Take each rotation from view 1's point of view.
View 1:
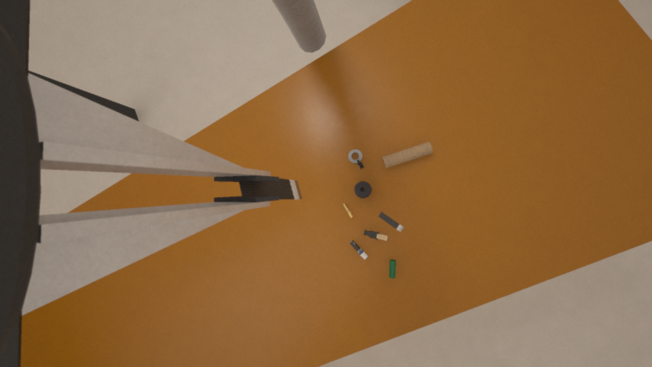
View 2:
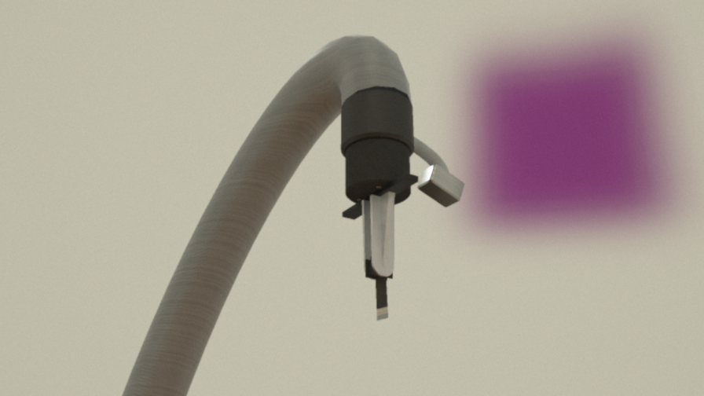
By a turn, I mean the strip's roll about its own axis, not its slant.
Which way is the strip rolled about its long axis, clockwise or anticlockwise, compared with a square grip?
anticlockwise
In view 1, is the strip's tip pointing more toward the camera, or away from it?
away
